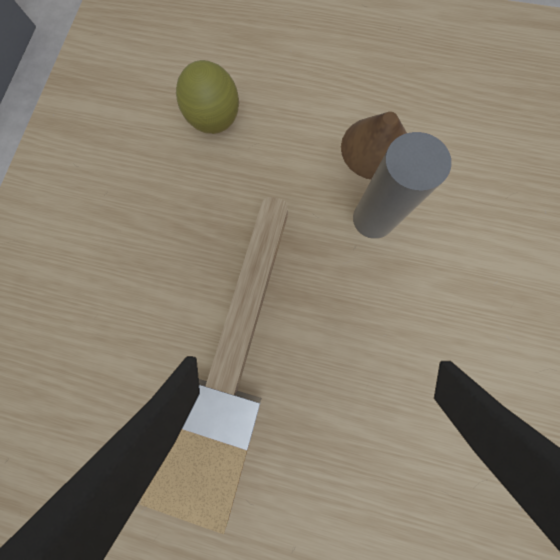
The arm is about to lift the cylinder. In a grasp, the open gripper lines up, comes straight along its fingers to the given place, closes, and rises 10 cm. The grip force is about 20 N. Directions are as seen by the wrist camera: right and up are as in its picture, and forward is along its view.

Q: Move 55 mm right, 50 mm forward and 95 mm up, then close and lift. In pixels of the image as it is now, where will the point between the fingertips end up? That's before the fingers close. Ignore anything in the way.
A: [398, 184]

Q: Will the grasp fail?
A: No.

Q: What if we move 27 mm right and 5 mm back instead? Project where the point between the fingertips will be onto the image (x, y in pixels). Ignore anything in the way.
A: [387, 383]

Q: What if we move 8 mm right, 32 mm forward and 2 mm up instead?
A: [322, 351]

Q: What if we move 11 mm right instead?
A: [342, 378]

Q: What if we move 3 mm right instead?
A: [323, 378]
